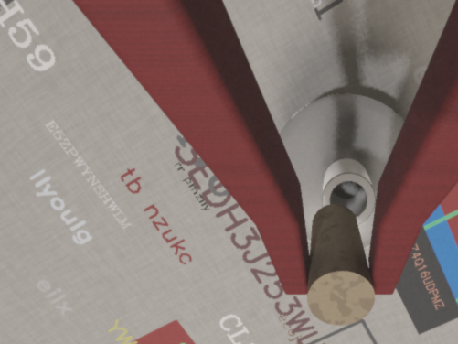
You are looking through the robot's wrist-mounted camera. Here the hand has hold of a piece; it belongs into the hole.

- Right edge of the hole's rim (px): (367, 200)
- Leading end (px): (334, 224)
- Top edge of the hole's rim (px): (348, 181)
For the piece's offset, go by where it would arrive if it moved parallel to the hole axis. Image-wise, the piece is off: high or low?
High
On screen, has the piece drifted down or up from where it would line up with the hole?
Up
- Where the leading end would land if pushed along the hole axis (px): (334, 193)
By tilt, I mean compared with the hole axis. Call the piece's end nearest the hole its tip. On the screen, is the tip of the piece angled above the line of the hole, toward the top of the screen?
Yes
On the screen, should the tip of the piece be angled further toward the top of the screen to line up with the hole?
No
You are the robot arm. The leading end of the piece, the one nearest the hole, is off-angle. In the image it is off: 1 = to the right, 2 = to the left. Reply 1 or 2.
2
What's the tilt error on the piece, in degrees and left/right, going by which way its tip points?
2° left
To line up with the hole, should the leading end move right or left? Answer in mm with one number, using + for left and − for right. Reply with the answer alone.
-5.0
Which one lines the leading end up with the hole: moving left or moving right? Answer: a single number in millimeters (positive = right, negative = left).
5.0
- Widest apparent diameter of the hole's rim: 38 px
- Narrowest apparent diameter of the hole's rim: 38 px
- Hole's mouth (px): (348, 200)
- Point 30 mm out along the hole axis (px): (351, 223)
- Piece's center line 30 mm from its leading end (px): (340, 288)
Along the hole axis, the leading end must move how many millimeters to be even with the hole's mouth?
Hard to tell from nearly end-on: probably 30 to 47 mm. A side view would help.
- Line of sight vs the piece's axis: 27°
